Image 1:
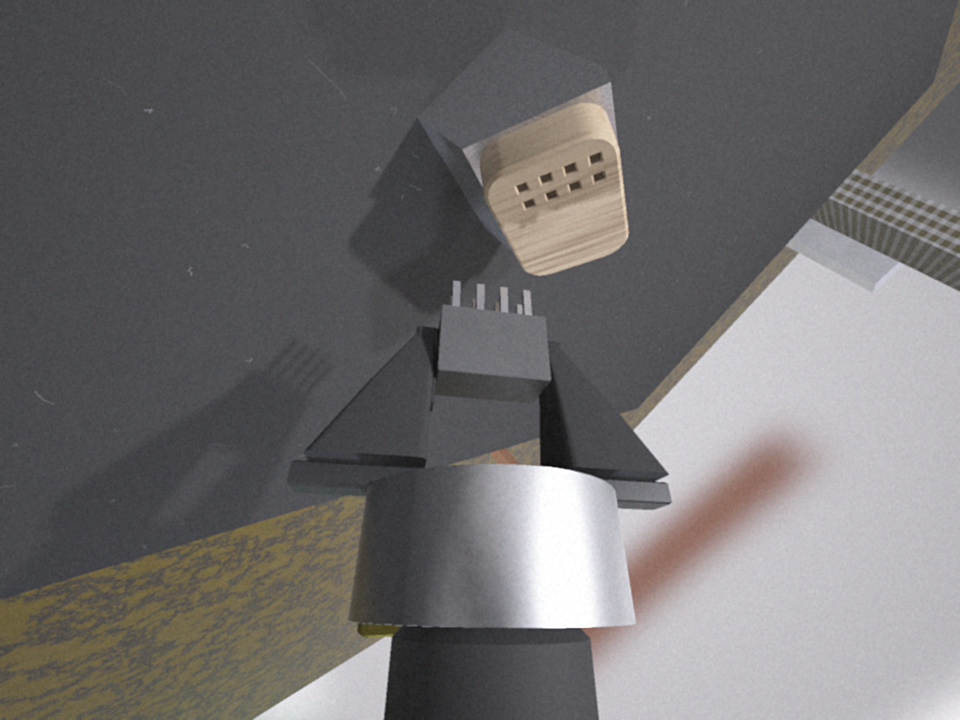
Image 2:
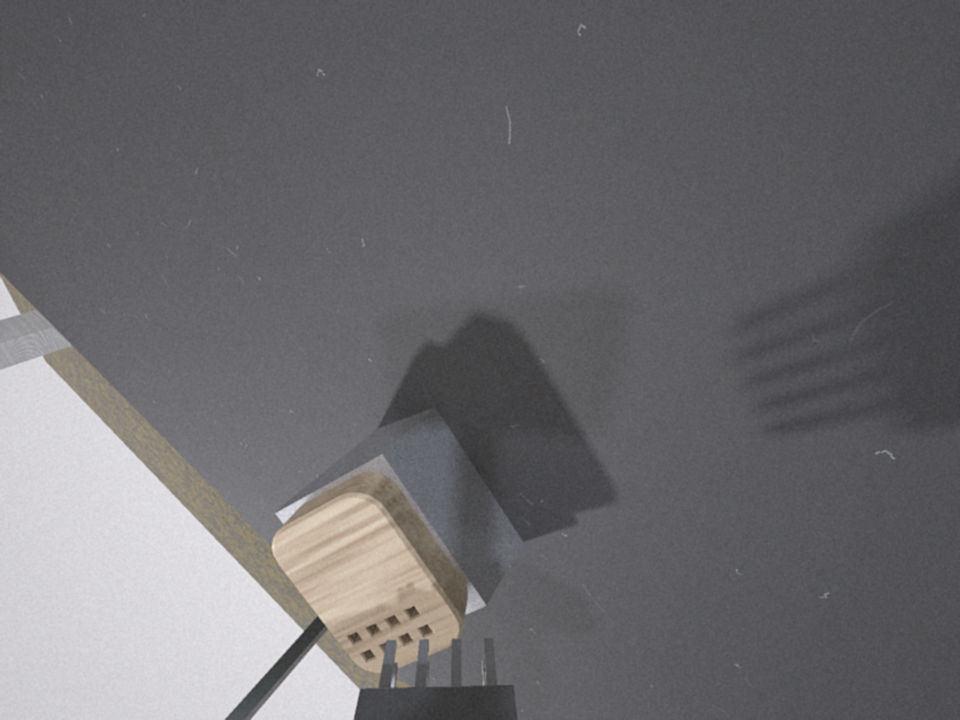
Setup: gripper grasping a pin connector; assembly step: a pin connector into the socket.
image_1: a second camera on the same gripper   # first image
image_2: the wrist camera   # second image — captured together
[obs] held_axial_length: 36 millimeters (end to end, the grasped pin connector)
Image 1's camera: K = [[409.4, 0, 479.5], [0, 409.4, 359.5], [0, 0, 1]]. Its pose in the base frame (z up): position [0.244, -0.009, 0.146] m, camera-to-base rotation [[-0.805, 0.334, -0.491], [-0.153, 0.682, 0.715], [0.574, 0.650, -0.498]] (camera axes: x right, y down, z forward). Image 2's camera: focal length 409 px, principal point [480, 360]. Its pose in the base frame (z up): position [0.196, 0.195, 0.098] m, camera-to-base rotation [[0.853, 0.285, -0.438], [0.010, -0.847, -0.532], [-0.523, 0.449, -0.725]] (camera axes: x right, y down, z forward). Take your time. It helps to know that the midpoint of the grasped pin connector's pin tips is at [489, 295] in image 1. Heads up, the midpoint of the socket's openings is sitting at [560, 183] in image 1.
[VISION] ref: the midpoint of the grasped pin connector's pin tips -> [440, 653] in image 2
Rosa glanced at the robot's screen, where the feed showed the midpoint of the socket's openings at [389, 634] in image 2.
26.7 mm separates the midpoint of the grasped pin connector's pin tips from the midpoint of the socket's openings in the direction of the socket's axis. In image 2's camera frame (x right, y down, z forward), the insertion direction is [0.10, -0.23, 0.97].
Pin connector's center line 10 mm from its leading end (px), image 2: [438, 697]
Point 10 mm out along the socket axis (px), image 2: [379, 663]
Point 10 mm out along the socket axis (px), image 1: [566, 206]
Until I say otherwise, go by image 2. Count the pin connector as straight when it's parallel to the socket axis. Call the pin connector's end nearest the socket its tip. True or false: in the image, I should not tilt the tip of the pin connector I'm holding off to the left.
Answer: True
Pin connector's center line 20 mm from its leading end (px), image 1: [489, 343]
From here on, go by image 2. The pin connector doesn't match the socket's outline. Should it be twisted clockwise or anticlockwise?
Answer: anticlockwise
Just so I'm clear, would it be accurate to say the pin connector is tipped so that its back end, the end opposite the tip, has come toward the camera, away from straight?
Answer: No
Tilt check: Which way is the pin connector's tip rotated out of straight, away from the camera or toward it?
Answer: The tip is rotated 4° toward the camera.
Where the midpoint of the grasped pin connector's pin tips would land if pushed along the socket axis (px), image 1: [480, 235]
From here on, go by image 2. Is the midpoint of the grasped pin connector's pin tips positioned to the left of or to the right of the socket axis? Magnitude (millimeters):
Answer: 15.5 mm right
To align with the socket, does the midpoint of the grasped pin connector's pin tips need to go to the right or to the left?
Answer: Left
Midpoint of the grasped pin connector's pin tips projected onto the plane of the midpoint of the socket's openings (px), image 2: [456, 575]
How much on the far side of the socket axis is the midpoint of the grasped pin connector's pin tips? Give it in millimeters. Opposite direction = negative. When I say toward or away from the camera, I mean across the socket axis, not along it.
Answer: -30.5
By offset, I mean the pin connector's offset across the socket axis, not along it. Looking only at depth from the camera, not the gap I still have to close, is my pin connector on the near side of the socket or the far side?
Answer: It's on the near side.
